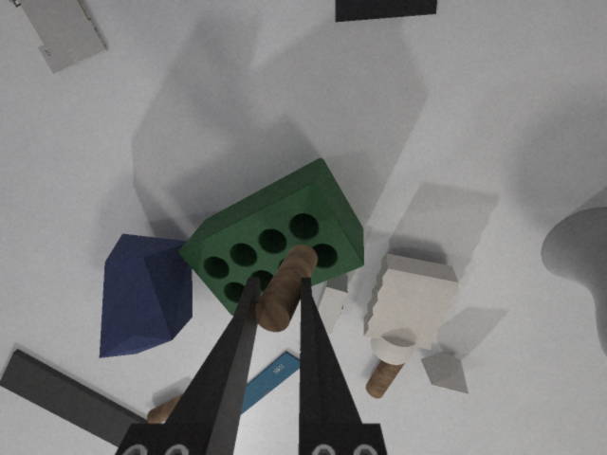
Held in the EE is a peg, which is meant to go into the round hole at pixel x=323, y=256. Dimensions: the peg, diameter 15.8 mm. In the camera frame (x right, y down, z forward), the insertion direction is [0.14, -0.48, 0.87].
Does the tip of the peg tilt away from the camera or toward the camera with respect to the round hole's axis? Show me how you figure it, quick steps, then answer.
Tip at (303, 257)
50 mm back along its center line: (271, 315)
If it were straight, that would be at (285, 325)
The difference has a component of 5.1 px toward the camera
At about 1.78 px/mm, that's 5.1 / 1.78 = 2.9 mm
Its back end leans asin(2.9 / 50) = 3° that way, so its tip points away from the camera
Final answer: Away

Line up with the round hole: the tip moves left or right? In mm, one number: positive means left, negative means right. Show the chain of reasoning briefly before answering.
Tip at (303, 257), round hole at (323, 256)
Gap along the axis ≈ 10.7 mm
Pushed straight in, it lands at (305, 247)
Its miss has a component of 18.8 px left
Scale that way ≈ 1.78 px/mm
Offset = 18.8 / 1.78 = 10.6 mm
Final answer: -10.6

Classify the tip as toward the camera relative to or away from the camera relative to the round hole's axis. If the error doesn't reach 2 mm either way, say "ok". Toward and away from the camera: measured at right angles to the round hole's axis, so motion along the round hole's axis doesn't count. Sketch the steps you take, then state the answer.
Tip at (303, 257), round hole at (323, 256)
Gap along the axis ≈ 10.7 mm
Pushed straight in, it lands at (305, 247)
Its miss has a component of 5.5 px toward the camera
Scale that way ≈ 1.48 px/mm
Offset = 5.5 / 1.48 = 3.7 mm
Final answer: Toward

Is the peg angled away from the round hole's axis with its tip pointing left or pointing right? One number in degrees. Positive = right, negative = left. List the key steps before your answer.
Tip at (303, 257)
50 mm back along its center line: (271, 315)
If it were straight, that would be at (285, 325)
The difference has a component of 15.6 px left
At about 2.44 px/mm, that's 15.6 / 2.44 = 6.4 mm
Its back end leans asin(6.4 / 50) = 7° that way, so its tip points right
Final answer: 7
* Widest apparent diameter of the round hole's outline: 29 px
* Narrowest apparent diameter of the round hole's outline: 24 px
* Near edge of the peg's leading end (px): (305, 244)
